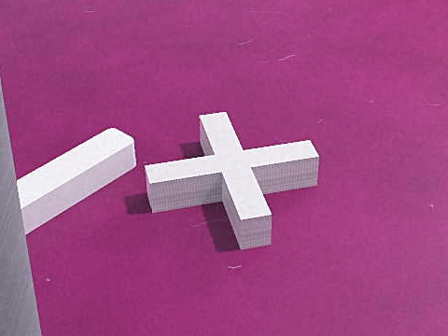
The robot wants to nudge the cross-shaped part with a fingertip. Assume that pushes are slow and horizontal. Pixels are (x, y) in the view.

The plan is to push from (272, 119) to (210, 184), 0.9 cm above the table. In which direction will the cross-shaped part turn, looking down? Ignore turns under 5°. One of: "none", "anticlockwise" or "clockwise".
anticlockwise
